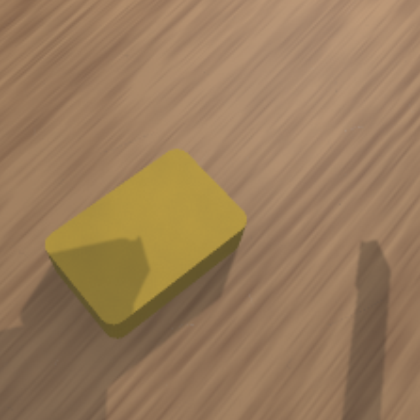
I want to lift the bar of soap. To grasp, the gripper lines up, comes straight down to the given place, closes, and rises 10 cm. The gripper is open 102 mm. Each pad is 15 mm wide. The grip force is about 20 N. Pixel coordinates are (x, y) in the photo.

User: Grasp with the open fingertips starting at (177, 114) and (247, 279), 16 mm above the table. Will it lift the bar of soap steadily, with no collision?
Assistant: No
